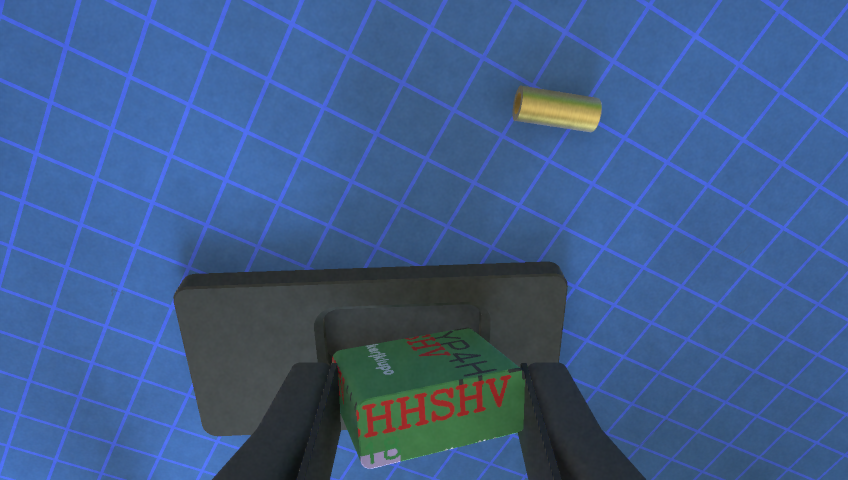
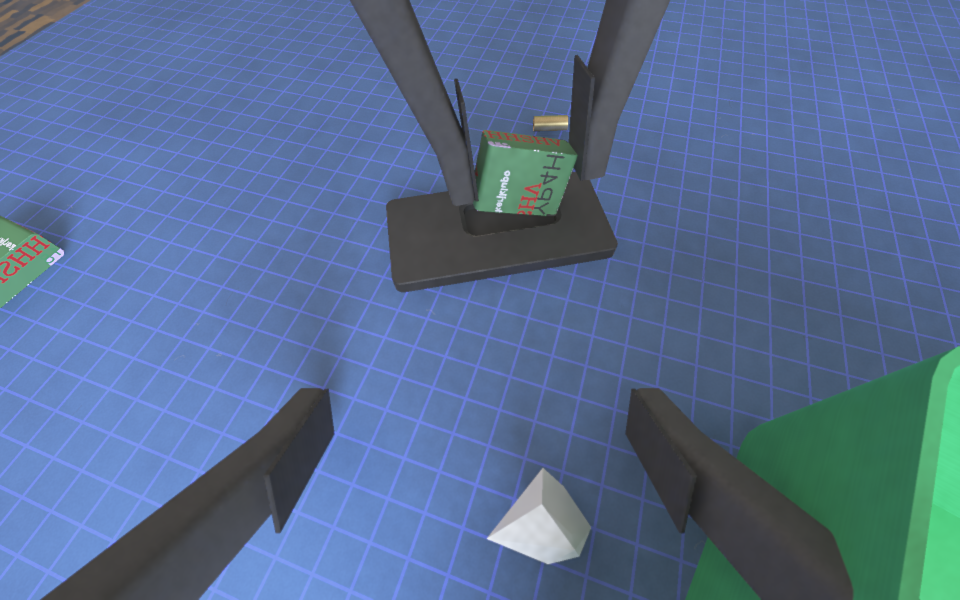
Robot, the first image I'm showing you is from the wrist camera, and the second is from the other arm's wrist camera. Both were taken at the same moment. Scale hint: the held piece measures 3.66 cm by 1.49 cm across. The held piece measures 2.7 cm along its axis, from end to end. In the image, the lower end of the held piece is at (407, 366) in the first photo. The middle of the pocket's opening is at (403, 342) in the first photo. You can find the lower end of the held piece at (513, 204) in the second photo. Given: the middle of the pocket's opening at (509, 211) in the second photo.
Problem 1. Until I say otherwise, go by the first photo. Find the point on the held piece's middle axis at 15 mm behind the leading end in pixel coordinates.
(426, 391)
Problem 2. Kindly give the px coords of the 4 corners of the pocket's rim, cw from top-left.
(320, 314), (483, 308), (480, 367), (326, 374)
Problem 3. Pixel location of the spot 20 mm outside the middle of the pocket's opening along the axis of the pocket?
(405, 395)
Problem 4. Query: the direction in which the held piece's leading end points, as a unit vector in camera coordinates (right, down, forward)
[-0.33, -0.17, 0.93]
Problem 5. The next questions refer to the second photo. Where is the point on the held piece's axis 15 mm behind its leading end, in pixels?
(522, 172)
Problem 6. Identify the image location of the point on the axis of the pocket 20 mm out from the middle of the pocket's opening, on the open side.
(511, 177)
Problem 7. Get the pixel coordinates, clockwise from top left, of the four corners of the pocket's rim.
(462, 202), (548, 189), (559, 219), (468, 234)
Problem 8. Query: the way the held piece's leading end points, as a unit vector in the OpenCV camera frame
[-0.19, 0.73, 0.66]
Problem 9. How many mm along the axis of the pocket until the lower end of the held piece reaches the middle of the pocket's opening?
6.6 mm
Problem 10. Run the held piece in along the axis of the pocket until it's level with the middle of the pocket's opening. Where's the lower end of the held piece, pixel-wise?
(512, 215)
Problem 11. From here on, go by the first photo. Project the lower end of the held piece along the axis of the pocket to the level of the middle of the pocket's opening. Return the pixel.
(406, 350)
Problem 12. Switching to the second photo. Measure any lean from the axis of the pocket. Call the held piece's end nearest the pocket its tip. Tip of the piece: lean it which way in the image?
Right
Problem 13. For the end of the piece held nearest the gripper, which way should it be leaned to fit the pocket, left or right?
left
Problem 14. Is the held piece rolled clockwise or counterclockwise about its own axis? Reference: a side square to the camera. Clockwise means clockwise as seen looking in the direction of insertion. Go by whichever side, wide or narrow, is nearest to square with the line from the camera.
counterclockwise
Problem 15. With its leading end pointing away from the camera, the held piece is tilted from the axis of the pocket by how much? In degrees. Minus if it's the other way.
-19
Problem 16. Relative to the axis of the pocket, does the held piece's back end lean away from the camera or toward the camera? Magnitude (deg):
19 deg away
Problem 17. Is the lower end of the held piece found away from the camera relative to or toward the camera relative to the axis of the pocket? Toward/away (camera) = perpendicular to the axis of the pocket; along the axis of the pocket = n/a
toward
